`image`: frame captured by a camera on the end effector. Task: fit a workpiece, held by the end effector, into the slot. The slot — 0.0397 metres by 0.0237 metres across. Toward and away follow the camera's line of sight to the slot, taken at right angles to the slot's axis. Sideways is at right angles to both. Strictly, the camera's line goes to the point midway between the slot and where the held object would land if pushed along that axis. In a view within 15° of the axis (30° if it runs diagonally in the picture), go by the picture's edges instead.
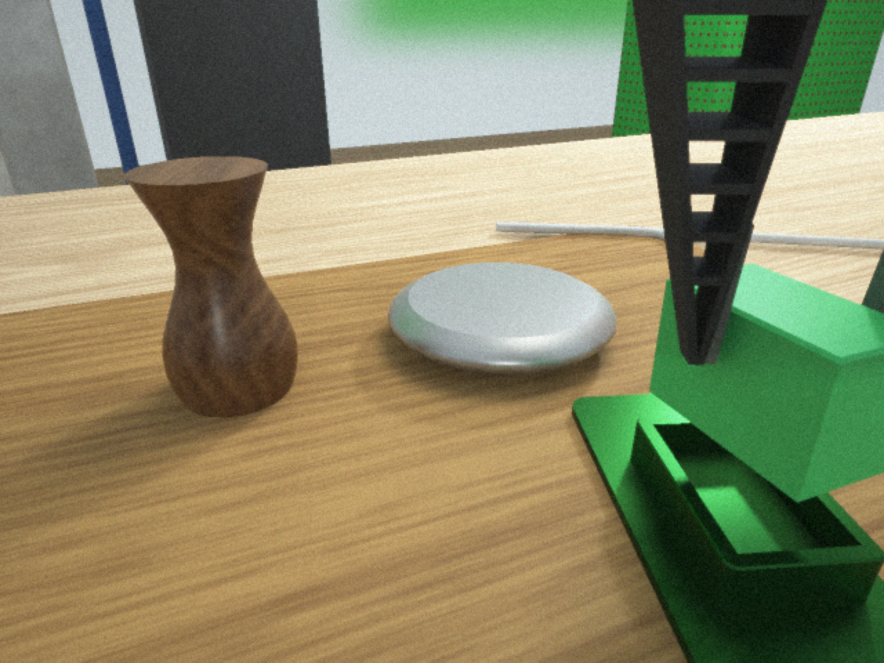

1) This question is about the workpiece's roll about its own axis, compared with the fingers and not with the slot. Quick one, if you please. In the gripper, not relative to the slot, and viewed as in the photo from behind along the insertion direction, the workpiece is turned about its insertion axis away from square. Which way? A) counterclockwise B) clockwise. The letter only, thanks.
A

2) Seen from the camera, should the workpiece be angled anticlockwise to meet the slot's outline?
No

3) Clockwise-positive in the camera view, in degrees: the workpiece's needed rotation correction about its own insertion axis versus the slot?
16°
